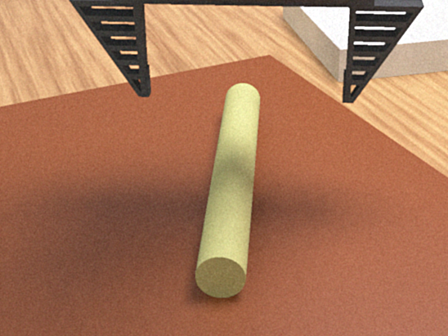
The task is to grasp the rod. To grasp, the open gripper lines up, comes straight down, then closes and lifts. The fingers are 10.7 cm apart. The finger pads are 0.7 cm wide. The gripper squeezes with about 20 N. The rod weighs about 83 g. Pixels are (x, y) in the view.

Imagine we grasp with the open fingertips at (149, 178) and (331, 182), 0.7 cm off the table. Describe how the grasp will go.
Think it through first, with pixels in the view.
Way in: clear.
The fingers overlap it by 1.7 cm from their tips.
Width at the pads: 2.3 cm
Once gripped, the pads press on it head-on.
Weight: about 83 g
Center of mass: (233, 171), 0.2 cm horizontally from the middle of where it's gripped
The pads can hold that.
Answer: It's held firmly, and lifts cleanly.
